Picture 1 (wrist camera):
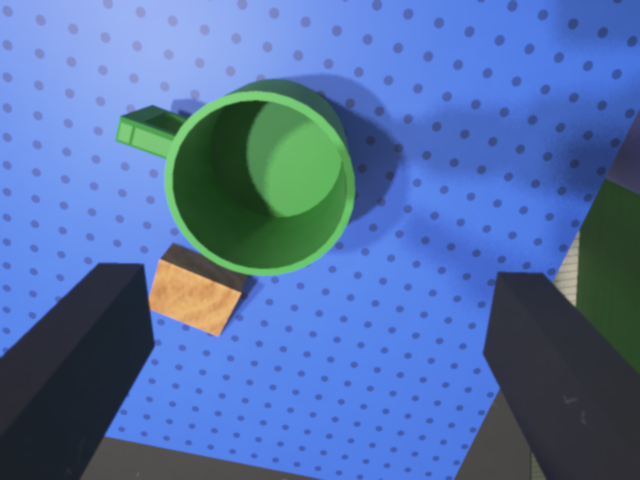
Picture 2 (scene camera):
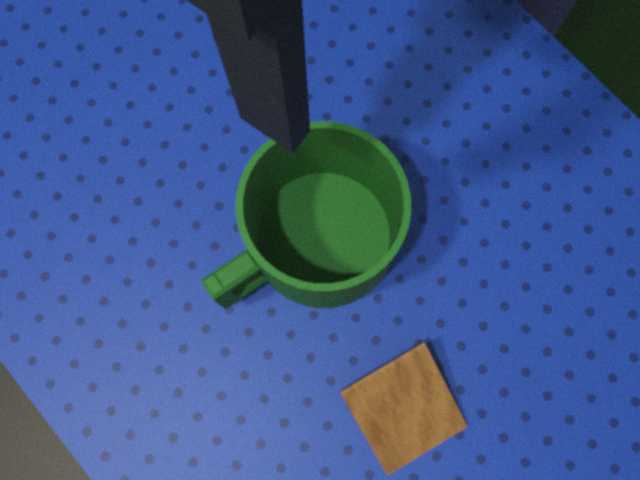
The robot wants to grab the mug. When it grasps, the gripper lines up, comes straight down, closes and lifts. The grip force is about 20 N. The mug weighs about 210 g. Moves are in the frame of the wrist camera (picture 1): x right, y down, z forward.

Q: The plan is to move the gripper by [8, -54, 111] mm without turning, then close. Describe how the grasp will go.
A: It's held firmly, and lifts cleanly.

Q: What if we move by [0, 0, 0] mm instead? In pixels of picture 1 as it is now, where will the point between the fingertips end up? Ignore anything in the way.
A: [320, 309]

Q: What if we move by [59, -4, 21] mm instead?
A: [549, 282]

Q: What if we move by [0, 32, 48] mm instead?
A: [319, 388]

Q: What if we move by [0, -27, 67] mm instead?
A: [319, 205]
